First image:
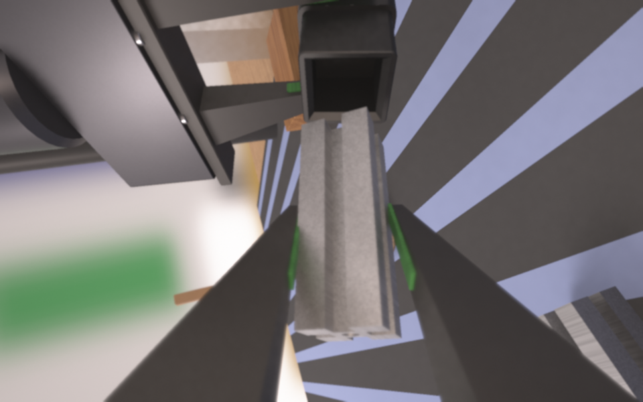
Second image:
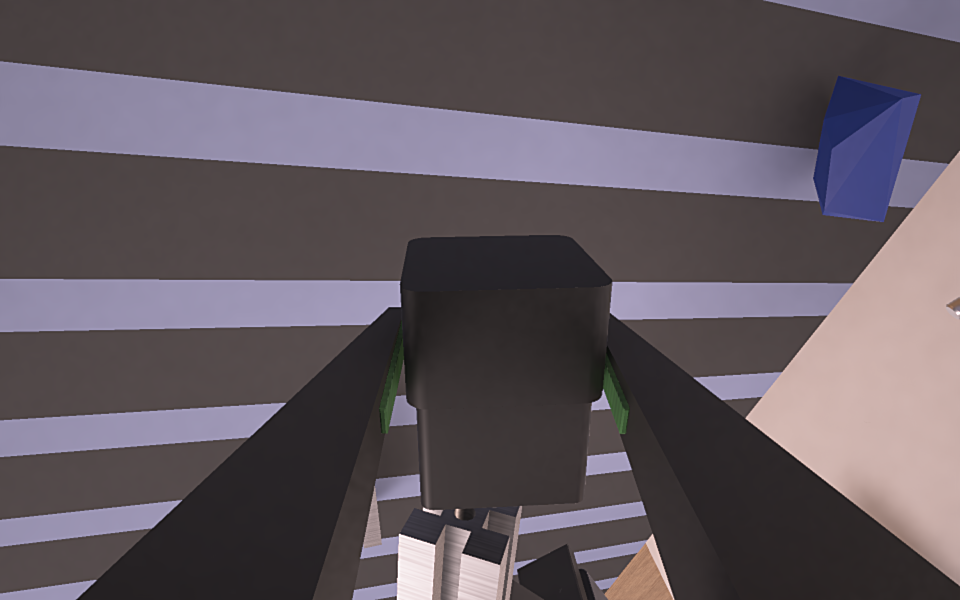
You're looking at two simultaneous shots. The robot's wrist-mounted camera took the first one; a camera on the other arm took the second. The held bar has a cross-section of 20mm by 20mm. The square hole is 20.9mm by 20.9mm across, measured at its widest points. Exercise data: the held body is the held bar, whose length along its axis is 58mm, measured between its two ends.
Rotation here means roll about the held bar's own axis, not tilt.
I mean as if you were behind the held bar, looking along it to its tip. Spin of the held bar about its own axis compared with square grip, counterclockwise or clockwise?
Counterclockwise

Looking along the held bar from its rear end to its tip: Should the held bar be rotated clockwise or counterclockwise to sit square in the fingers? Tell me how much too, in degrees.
21° clockwise

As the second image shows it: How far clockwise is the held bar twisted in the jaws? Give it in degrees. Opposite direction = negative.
21
